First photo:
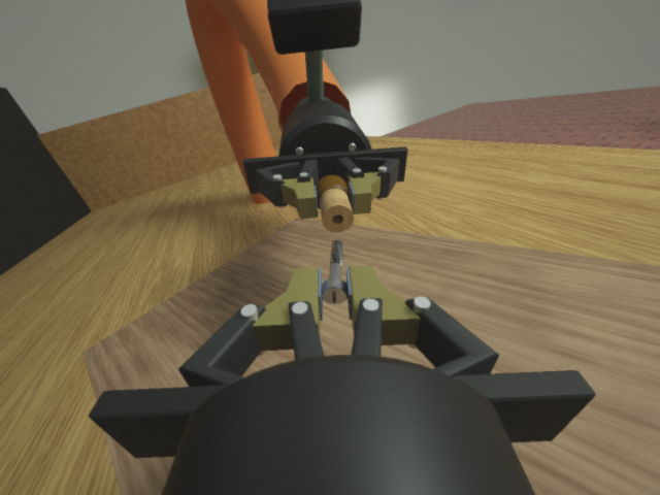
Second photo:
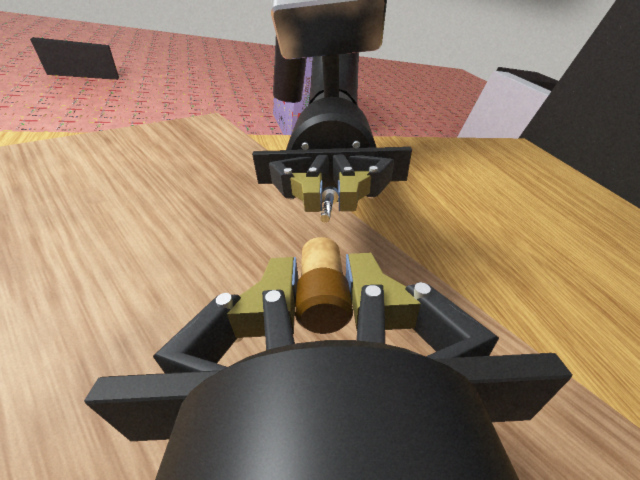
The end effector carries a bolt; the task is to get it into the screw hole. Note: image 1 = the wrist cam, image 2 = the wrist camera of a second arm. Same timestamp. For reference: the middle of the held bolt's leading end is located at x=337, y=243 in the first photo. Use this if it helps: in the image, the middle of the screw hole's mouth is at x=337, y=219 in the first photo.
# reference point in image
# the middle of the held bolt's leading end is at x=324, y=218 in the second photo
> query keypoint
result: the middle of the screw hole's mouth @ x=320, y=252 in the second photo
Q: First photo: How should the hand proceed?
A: Tilt the bolt's tail end 9° right, pivoting on its tip. Move the bolt 2 mm right and 3 mm away from the camera. Then slide it straight in.
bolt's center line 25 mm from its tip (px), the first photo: x=334, y=287
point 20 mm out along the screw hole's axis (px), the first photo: x=343, y=242
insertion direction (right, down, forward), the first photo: [-0.10, -0.60, 0.79]
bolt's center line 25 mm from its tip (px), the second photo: x=329, y=197
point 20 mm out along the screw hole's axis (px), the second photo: x=319, y=226
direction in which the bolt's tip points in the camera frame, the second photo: [-0.13, 0.55, -0.82]
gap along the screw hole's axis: 23 mm
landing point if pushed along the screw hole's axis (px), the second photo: x=327, y=247
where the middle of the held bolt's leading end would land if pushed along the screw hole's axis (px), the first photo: x=332, y=215

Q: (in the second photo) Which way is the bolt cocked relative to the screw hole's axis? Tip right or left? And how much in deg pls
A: left, 9°

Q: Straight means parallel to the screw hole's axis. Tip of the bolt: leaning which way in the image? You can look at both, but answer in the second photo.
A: Left
